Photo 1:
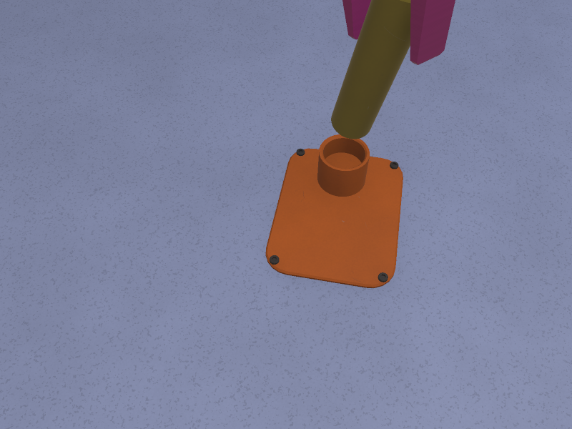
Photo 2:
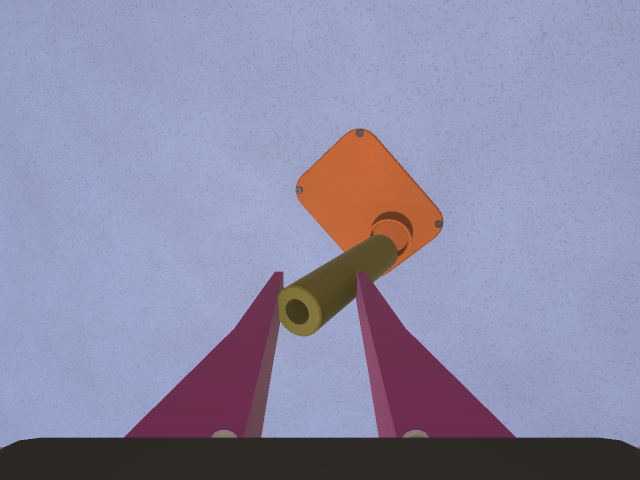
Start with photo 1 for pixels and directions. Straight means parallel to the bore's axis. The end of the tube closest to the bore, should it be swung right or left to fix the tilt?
It should be swung right.
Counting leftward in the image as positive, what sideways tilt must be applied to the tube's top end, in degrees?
9°
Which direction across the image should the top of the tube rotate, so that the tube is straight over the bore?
Left
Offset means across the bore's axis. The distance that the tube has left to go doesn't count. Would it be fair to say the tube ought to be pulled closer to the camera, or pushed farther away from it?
pushed
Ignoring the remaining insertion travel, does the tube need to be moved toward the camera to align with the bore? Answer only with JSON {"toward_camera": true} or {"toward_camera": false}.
{"toward_camera": false}
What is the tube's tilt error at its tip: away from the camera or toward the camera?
The tip is off by 12° away from the camera.
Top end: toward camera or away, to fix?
away
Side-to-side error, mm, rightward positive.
1.6 mm
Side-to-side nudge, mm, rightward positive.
-1.6 mm
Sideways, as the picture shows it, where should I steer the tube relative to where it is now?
Further left
